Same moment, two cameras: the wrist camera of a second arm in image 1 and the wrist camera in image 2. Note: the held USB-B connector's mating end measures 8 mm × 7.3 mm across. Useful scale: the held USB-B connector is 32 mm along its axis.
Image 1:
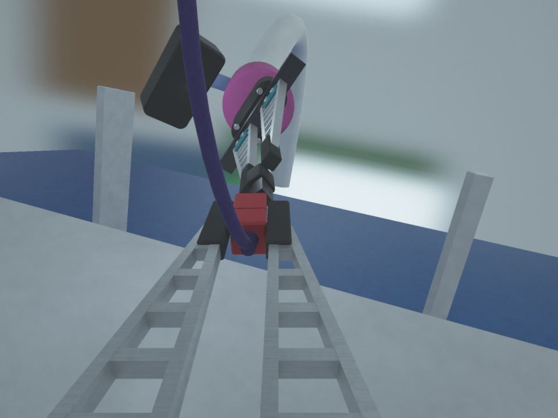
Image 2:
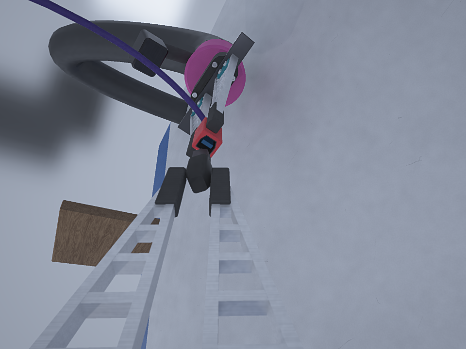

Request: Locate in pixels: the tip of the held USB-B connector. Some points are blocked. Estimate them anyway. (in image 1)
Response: (261, 199)
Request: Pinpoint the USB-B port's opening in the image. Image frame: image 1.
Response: (251, 207)
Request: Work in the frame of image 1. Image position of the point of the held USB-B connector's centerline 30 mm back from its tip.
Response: (260, 172)
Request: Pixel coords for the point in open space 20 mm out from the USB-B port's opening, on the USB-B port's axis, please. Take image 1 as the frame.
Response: (252, 187)
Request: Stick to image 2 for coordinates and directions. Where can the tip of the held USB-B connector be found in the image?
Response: (202, 155)
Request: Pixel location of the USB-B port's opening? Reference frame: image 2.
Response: (207, 144)
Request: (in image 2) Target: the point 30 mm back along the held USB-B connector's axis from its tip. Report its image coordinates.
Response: (198, 182)
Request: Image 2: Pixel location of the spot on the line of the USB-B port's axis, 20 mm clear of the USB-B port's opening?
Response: (205, 160)
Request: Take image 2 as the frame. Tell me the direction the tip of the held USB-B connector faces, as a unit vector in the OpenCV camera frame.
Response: [-0.03, -0.45, 0.89]
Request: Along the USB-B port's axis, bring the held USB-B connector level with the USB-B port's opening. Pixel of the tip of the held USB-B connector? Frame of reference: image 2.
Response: (203, 150)
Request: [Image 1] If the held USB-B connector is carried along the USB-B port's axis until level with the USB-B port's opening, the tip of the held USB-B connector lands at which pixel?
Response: (260, 207)
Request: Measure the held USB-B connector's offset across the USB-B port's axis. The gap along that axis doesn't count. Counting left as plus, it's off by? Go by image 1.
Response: -4 mm
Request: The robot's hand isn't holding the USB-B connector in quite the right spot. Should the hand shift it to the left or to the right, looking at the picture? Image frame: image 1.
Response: It should shift it to the left.
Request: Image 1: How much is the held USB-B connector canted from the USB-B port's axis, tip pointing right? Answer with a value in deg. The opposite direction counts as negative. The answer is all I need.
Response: 1
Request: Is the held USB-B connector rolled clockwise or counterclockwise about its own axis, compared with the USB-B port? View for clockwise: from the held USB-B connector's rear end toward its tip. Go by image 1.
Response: Clockwise
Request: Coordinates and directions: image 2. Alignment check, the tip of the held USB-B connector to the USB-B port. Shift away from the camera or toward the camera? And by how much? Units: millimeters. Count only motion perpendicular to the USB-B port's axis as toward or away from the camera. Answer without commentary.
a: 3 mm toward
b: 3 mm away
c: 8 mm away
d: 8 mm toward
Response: a
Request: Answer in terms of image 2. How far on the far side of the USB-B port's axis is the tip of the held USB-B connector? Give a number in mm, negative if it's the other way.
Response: 3
